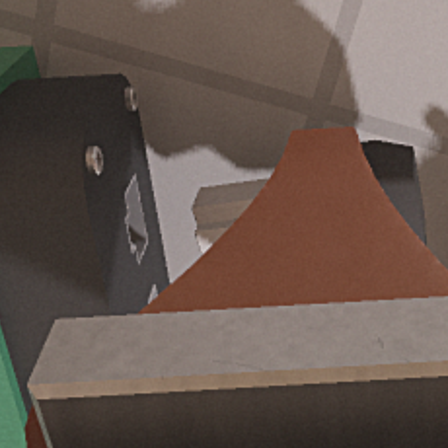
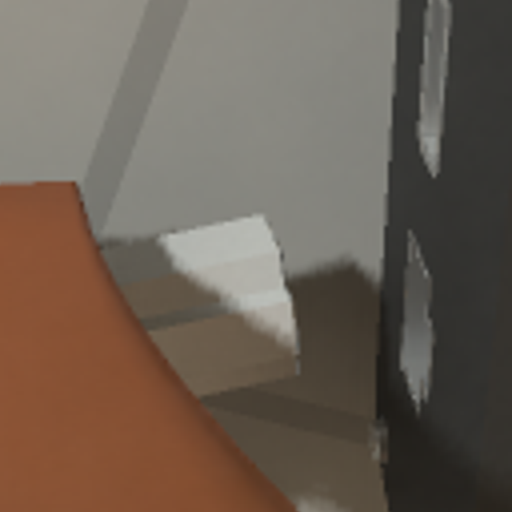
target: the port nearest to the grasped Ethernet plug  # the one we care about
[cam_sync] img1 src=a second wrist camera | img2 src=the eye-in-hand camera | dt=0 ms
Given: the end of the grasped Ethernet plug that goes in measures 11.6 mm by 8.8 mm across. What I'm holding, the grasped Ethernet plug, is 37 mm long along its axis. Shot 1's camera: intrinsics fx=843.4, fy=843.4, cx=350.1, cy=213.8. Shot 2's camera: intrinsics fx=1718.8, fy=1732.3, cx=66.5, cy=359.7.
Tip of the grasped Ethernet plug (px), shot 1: [204, 226]
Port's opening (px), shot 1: [136, 218]
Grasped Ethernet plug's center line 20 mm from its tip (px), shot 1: [318, 211]
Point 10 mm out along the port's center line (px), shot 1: [196, 215]
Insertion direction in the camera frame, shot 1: [-1.00, 0.06, 0.00]
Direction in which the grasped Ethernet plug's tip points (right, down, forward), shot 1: [-0.98, 0.13, 0.14]
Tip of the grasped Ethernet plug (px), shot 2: [282, 294]
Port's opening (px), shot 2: [415, 323]
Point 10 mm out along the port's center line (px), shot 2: [293, 330]
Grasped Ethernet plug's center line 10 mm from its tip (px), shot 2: [162, 320]
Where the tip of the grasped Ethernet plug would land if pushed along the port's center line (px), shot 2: [414, 286]
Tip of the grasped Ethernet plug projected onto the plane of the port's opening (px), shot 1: [140, 230]

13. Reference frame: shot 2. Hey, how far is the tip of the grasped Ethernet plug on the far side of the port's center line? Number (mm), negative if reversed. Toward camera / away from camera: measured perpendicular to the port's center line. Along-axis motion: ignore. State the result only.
-0.6

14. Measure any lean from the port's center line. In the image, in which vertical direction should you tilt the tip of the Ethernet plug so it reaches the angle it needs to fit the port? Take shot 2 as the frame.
Down

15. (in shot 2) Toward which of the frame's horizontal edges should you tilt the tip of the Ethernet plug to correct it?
Toward the bottom edge

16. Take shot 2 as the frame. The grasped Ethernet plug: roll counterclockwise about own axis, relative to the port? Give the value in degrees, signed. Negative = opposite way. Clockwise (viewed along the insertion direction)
3
